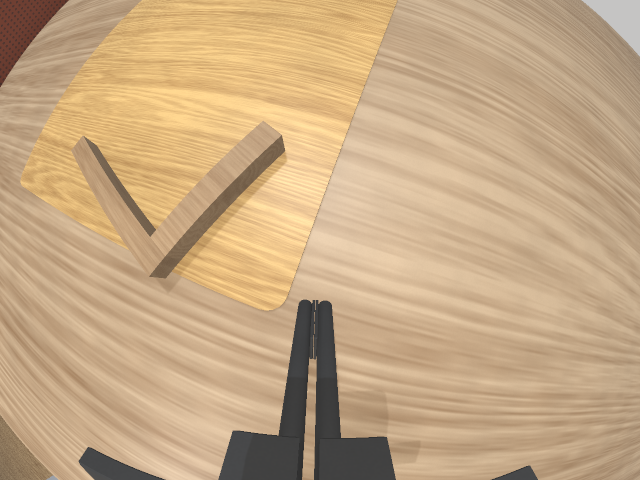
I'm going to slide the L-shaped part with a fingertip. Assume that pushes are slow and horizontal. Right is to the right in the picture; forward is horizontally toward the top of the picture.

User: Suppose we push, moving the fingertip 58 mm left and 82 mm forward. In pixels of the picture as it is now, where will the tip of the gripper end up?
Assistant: (215, 158)

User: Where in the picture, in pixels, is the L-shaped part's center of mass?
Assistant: (150, 194)

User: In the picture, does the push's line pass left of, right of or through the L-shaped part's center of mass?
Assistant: Right of it

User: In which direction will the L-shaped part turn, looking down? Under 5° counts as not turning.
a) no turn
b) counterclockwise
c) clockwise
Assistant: b

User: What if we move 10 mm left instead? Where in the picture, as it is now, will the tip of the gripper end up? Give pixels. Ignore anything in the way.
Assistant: (294, 309)

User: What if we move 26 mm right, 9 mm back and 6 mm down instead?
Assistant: (365, 324)

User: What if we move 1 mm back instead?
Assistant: (315, 310)
